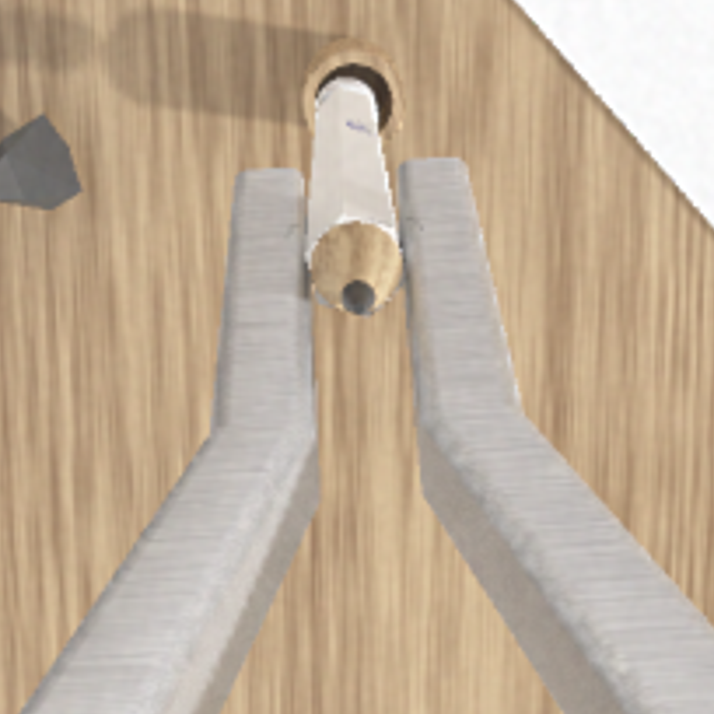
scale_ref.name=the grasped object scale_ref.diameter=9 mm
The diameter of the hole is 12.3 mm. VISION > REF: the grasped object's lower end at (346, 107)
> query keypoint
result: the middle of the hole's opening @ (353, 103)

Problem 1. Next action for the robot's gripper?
Shift the grasped object 0.1 cm right. Then slide it straight in.
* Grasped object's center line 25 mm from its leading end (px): (347, 127)
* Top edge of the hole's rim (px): (353, 63)
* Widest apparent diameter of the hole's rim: 79 px
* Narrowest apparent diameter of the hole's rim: 78 px
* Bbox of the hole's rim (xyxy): [314, 63, 392, 142]
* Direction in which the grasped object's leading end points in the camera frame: [-0.02, -0.25, 0.97]
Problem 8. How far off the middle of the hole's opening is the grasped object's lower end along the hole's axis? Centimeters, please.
Unclear from nearly end-on: about 0 to 2.1 cm. A side view would help.
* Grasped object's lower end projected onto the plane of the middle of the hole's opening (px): (345, 101)
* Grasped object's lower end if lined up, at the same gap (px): (354, 109)
